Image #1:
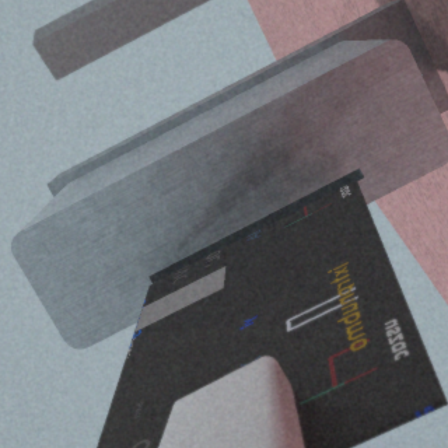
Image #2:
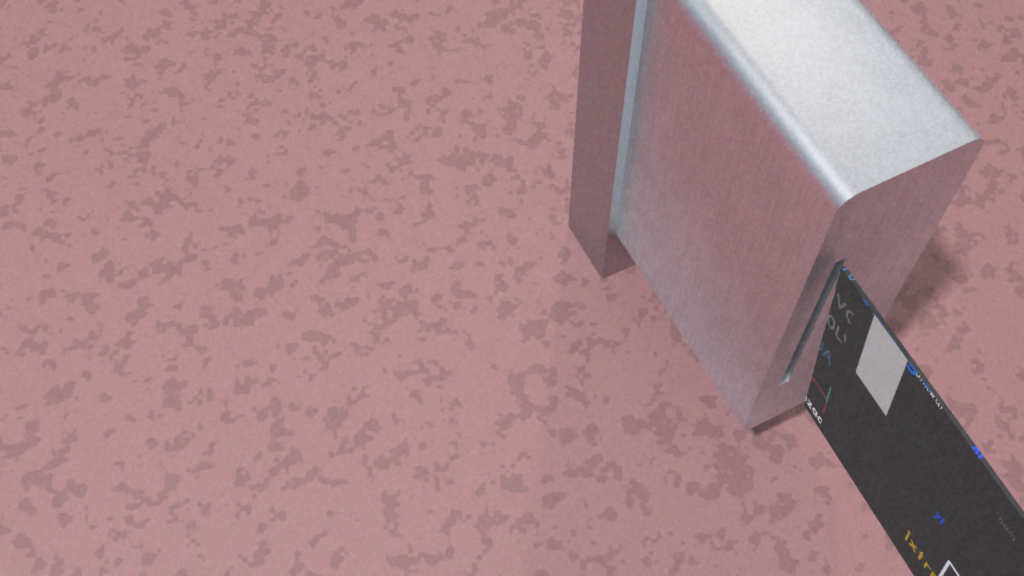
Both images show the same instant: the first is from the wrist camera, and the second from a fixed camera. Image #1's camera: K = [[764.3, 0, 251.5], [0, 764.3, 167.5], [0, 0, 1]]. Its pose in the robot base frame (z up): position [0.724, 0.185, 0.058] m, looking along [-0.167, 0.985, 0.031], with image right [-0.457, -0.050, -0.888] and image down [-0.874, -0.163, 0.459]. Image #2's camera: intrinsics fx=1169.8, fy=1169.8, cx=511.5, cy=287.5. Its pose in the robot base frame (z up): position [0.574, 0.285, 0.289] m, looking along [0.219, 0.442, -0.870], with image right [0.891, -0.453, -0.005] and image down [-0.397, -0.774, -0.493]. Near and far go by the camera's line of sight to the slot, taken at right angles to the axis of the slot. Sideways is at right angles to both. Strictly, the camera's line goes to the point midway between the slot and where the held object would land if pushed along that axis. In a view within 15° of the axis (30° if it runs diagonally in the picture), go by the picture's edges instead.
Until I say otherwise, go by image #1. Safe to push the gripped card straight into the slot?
No. Swing the gripped card's back end 3° right and 7° up in the image, pivoting on its leading end. Move the gripped card 1.3 mm right and 0.8 mm up in the image. Then guide it straight in.
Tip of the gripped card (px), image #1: (251, 235)
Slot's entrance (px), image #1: (256, 227)
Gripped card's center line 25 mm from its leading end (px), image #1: (250, 281)
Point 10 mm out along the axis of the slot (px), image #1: (258, 238)
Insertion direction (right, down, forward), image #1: [-0.05, -0.16, 0.99]
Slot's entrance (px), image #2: (809, 327)
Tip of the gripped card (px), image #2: (822, 341)
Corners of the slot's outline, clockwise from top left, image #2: (835, 262), (846, 257), (788, 381), (778, 385)
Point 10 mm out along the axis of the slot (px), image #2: (836, 365)
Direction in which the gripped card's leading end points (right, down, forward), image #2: [-0.38, -0.74, 0.55]
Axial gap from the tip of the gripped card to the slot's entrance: 4.4 mm
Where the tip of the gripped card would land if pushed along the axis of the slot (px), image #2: (810, 324)
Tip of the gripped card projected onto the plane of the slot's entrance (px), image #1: (250, 230)
